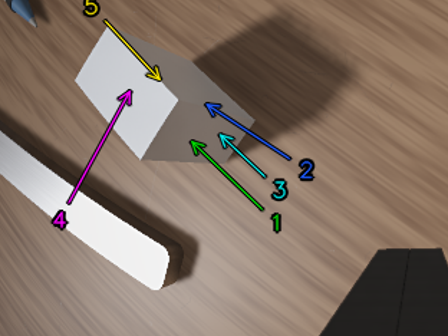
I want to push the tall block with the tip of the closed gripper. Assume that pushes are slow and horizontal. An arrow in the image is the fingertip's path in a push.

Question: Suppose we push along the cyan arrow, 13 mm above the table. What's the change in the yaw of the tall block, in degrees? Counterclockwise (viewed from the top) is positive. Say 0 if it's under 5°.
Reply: 0
